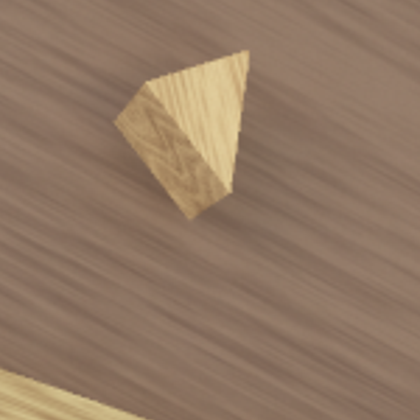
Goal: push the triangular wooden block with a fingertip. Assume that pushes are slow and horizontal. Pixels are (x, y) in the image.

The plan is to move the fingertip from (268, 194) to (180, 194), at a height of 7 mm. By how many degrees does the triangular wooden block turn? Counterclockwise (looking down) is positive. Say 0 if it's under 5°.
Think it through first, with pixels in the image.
In the image, it goes mostly left.
The center of mass is at (187, 128). Projected to the push's height, it's at (176, 139).
The push's line passes below the center of mass.
Pushing left, below the center of mass, turns it clockwise.
Answer: -39
